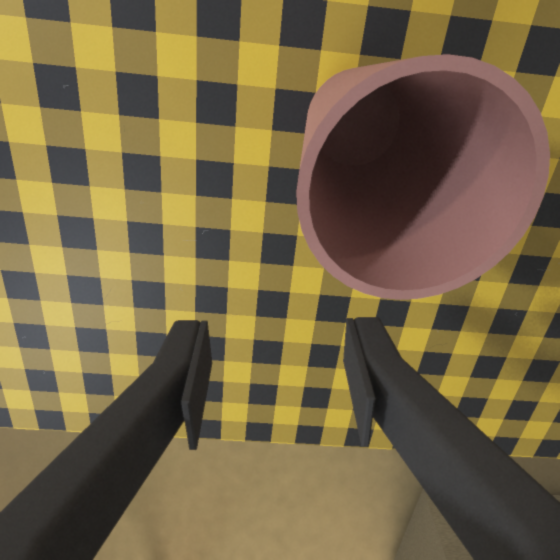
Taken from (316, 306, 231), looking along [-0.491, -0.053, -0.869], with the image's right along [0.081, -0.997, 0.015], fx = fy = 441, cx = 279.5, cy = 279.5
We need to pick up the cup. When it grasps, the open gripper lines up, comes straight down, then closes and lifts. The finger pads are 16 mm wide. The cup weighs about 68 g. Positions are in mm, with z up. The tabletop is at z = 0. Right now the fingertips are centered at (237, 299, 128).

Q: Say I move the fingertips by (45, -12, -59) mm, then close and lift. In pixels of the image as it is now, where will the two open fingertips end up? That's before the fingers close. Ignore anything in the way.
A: (264, 142) and (373, 140)

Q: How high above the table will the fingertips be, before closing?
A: 69 mm

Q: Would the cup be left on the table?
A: No
